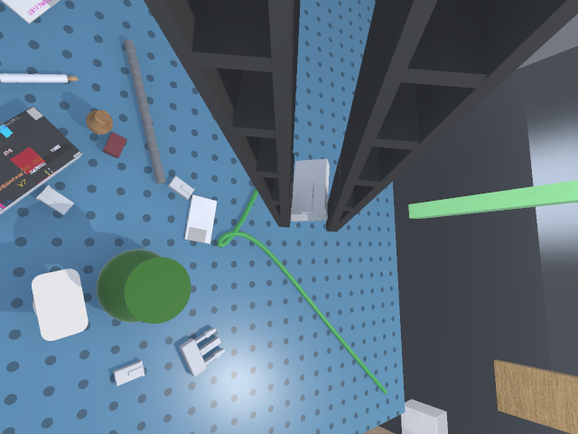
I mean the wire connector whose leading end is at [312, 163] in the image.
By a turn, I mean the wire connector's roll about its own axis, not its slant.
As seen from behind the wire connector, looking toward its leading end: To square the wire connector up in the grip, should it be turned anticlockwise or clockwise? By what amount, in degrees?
clockwise, 16 deg
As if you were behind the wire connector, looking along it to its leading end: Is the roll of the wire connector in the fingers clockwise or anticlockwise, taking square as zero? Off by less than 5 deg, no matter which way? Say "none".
anticlockwise
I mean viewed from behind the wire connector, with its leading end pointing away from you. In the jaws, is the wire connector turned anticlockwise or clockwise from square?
anticlockwise
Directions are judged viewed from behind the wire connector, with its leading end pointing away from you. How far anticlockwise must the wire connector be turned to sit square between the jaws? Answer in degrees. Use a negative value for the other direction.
-16
